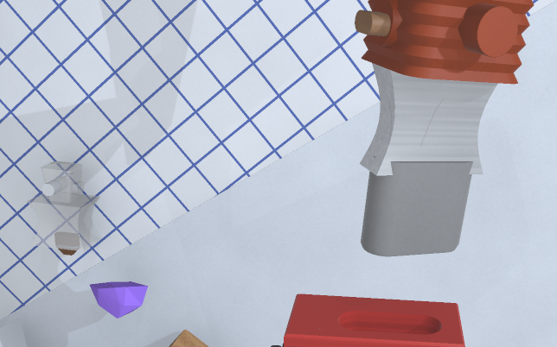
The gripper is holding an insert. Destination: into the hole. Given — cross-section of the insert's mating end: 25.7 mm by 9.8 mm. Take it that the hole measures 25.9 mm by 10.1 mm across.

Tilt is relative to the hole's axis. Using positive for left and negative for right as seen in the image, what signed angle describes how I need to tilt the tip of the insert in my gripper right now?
-4°
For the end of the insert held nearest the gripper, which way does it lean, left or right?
right
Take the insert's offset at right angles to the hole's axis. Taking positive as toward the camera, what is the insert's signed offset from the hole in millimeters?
-3 mm
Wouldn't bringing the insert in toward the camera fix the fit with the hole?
Yes
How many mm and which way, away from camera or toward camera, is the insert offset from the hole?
3 mm away from the camera.
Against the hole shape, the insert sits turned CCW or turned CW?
CCW
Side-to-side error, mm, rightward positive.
4 mm
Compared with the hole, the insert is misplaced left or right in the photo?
Right
